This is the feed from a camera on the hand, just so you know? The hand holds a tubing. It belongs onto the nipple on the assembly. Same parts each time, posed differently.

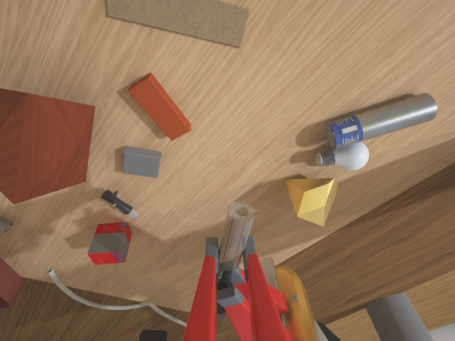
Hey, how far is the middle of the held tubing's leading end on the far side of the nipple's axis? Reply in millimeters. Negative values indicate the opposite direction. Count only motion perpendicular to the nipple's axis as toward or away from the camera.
0
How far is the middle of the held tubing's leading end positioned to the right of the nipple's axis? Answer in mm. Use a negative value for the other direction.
-1
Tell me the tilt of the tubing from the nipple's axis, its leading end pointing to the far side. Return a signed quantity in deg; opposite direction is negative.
-0.1
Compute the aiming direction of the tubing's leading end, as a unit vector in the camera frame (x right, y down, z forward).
[-0.14, 0.78, 0.60]
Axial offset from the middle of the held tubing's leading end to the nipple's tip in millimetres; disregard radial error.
8 mm

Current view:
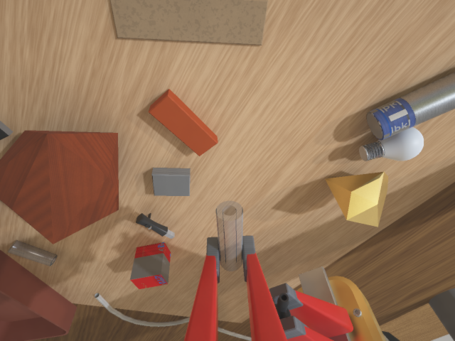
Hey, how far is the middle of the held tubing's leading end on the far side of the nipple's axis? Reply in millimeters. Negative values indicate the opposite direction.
12
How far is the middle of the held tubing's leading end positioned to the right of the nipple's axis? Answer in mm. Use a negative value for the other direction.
-26
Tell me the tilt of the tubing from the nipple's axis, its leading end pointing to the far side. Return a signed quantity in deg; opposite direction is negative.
0.0
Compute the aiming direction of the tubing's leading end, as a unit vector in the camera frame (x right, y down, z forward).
[0.03, 0.79, 0.61]
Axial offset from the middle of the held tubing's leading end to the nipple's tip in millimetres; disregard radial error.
4 mm

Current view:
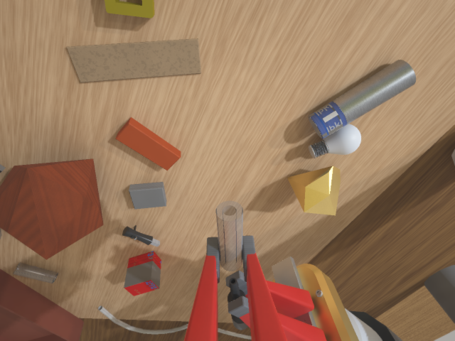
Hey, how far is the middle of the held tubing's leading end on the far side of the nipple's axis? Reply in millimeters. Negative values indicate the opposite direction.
-1
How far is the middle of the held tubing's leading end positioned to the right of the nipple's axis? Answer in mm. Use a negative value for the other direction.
1
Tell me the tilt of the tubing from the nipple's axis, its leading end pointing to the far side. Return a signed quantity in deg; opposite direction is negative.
2.4
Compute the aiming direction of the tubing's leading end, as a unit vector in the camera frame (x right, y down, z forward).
[0.03, 0.79, 0.61]
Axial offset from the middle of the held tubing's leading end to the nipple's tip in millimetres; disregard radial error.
19 mm

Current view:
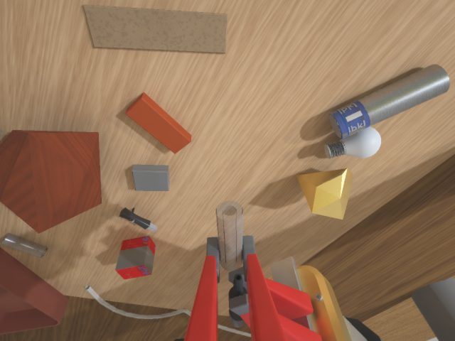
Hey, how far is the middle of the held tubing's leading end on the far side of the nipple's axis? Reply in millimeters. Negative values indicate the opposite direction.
3
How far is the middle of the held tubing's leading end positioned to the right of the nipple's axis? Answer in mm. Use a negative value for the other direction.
-3
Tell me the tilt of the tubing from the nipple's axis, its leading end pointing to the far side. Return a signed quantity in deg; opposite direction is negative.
0.0
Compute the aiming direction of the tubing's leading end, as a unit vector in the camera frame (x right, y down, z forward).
[0.03, 0.79, 0.61]
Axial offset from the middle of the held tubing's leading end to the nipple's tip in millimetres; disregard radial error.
10 mm

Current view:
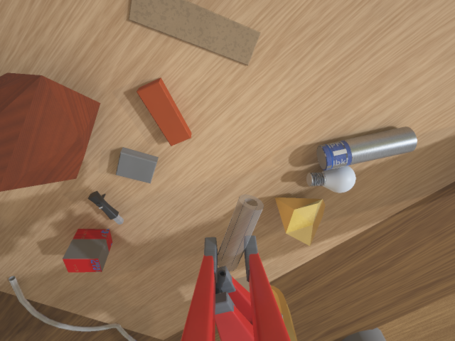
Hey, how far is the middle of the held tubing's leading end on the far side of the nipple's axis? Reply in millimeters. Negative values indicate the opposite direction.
0
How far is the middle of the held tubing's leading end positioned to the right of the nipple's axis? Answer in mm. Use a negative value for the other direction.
0
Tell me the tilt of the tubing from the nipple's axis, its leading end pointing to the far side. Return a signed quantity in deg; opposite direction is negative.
-5.4
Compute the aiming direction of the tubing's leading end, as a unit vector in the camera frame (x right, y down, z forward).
[-0.29, 0.86, 0.42]
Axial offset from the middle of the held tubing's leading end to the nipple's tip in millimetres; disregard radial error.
9 mm

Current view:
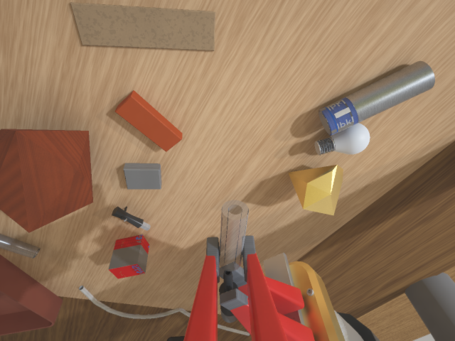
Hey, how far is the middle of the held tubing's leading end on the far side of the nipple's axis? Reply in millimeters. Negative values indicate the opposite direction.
0
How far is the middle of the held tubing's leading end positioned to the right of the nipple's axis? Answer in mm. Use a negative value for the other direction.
1
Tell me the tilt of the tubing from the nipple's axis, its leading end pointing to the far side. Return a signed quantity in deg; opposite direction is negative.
-0.8
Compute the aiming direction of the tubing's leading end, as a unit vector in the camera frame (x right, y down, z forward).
[-0.05, 0.80, 0.60]
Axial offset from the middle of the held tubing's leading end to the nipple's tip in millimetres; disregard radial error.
9 mm

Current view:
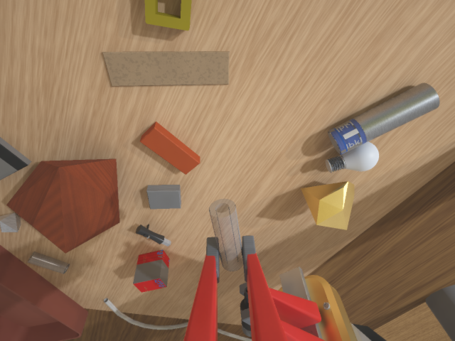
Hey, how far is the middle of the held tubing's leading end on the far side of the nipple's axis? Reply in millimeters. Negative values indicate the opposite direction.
0
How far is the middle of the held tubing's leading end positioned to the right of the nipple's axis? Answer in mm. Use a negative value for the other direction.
-7
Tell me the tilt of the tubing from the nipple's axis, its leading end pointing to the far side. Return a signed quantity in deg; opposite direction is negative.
-1.6
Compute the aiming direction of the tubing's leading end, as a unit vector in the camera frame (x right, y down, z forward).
[0.13, 0.82, 0.56]
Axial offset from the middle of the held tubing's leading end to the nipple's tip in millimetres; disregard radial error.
28 mm

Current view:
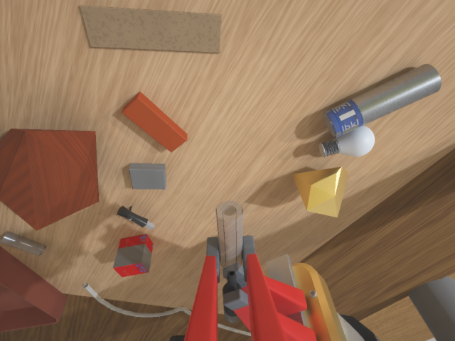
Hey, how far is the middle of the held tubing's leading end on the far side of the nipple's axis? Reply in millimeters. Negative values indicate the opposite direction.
0
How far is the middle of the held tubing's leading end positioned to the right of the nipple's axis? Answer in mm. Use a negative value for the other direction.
0
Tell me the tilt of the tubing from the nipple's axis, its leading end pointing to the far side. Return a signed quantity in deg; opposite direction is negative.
0.0
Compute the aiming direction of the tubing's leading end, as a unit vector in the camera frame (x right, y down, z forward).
[0.03, 0.79, 0.61]
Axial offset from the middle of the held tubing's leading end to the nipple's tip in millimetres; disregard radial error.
11 mm
